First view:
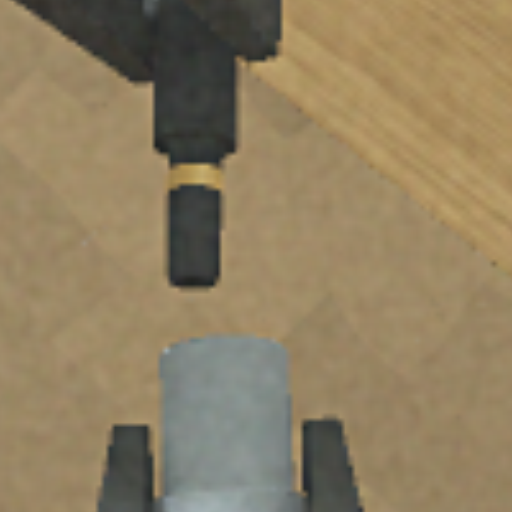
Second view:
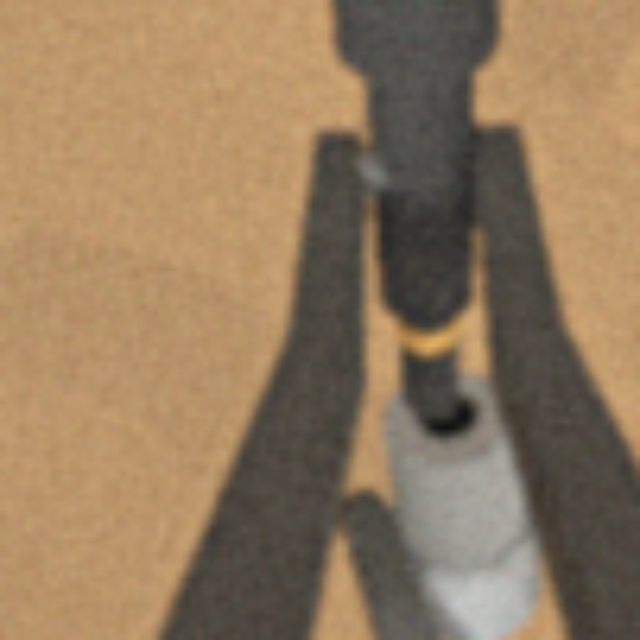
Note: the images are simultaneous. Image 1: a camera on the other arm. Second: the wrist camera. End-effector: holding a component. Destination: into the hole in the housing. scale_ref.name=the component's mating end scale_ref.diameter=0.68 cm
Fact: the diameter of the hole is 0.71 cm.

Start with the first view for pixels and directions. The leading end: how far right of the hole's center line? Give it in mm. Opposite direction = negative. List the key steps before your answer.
Leading end at (193, 283), hole at (224, 353)
Gap along the axis ≈ 7.8 mm
Pushed straight in, it lands at (194, 344)
Its miss has a component of 29.0 px left
Scale that way ≈ 8.08 px/mm
Offset = 29.0 / 8.08 = 3.6 mm
Answer: -3.6
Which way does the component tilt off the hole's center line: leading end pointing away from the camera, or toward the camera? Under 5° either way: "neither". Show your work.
Leading end at (193, 283)
30 mm back along its center line: (196, 50)
If it were straight, that would be at (187, 56)
The difference has a component of 6.4 px toward the camera
At about 3.96 px/mm, that's 6.4 / 3.96 = 1.6 mm
Its tail end leans asin(1.6 / 30) = 3° that way, so its leading end points away from the camera
Answer: neither
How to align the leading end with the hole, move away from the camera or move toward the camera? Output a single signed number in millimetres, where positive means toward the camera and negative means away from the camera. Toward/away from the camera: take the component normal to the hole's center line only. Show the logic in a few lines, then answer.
The first view: leading end at (193, 283), hole at (224, 353)
The second view: leading end at (431, 401), hole at (448, 415)
Let g be the gap along the axis, d the offset away from the first view's camera, and s the offset to the right in the first view
s ≈ -3.6 mm
In the first view it looks 8.6 mm out along the axis: 0.96 g - 0.28 d = 8.6
In the second view it looks 1.8 mm out along the axis: 0.69 g + 0.66 d + 0.28 s = 1.8
Solving: g = 7.8 mm, d = -3.9 mm
Answer: -3.9
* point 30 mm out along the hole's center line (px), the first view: (217, 127)
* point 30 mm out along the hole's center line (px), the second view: (425, 222)
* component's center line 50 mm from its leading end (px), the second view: (416, 40)
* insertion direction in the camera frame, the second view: [0.10, 0.76, 0.64]
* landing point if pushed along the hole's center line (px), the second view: (436, 448)
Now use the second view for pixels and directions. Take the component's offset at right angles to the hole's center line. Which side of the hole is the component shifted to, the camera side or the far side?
The camera side, 5.1 mm.
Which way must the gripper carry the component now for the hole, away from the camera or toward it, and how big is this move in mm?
Away from the camera, 5.1 mm.
